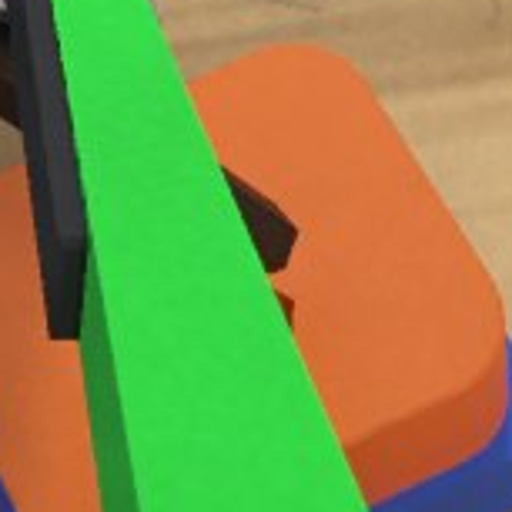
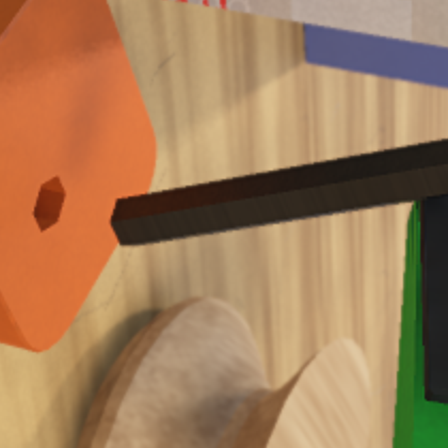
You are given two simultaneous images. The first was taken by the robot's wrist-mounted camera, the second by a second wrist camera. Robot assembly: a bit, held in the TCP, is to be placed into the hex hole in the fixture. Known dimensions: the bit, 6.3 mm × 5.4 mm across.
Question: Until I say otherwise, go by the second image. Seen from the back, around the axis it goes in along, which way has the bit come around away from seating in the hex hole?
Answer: Clockwise

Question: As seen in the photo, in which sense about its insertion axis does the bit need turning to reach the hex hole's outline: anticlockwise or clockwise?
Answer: anticlockwise

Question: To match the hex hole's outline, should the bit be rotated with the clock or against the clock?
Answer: against

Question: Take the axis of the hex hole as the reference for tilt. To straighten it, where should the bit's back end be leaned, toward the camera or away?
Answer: It should be leaned away from the camera.

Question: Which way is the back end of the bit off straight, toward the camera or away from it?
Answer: Toward the camera, by 16°.

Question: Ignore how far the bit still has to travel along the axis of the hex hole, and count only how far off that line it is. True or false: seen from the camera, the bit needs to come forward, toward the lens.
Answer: True

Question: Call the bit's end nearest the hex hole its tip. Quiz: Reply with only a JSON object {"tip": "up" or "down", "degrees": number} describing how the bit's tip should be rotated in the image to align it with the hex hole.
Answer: {"tip": "up", "degrees": 17}

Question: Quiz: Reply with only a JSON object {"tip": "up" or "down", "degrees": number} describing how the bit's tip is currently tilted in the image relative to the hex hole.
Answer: {"tip": "down", "degrees": 17}
